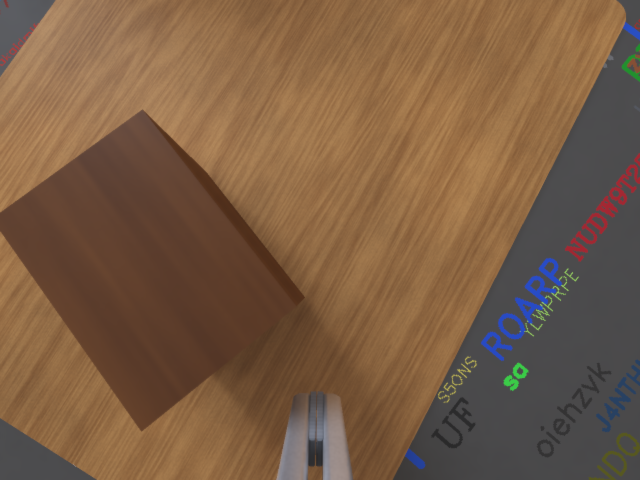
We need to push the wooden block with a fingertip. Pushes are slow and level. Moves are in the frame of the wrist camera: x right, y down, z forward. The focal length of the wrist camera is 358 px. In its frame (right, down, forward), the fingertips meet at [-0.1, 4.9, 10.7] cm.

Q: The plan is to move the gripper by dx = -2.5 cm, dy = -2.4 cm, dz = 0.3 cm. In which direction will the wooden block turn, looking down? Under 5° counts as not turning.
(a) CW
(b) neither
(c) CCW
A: b
